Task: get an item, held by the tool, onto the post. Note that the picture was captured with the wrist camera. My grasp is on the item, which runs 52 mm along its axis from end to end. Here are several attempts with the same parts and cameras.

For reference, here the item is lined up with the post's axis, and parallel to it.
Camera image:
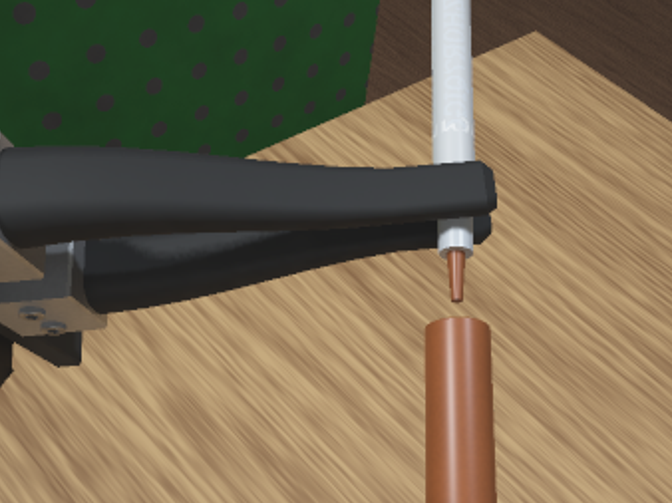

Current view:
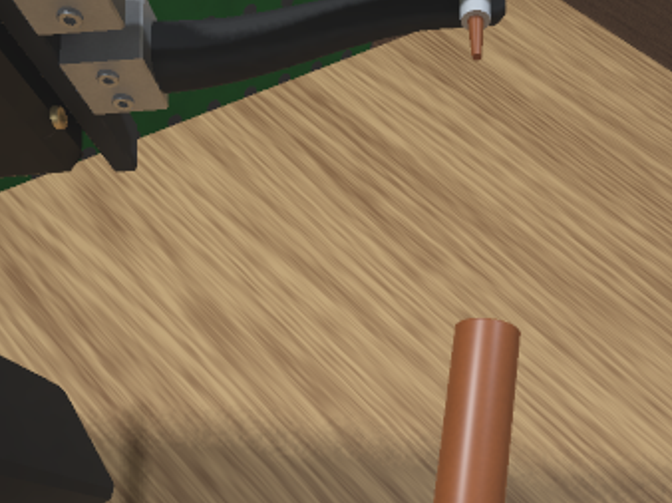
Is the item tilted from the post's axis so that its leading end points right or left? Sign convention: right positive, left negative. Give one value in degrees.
8
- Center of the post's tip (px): [476, 57]
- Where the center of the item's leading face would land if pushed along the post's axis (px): [477, 43]

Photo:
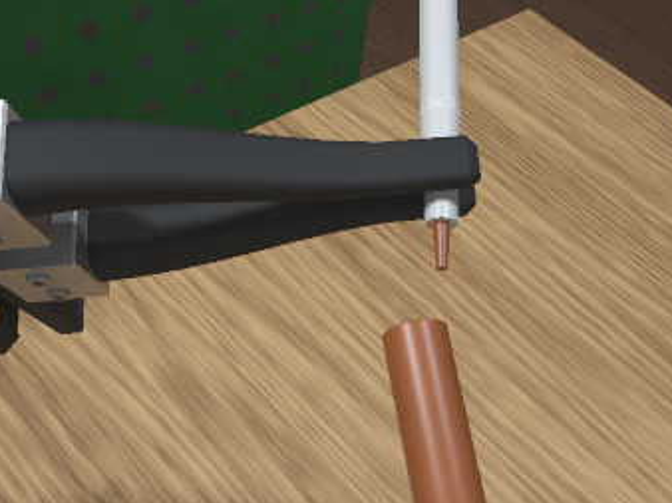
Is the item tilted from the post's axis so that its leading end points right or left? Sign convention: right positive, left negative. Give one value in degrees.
-11
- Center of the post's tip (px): [442, 268]
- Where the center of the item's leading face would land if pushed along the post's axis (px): [414, 254]

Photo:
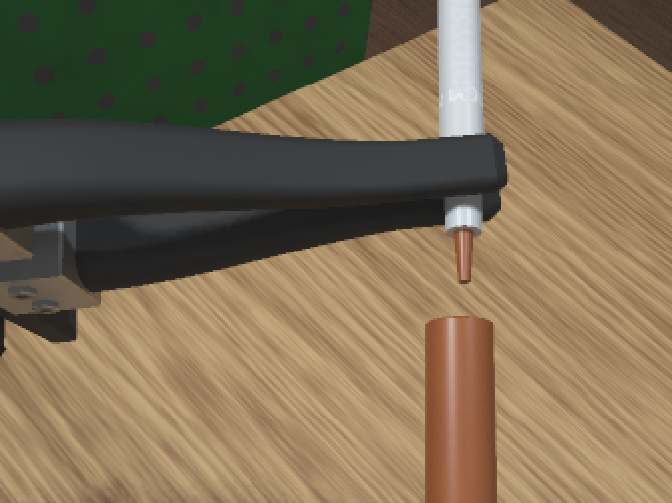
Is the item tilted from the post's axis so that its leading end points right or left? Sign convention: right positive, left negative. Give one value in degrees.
0
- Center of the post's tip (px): [464, 282]
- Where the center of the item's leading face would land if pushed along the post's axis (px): [458, 284]
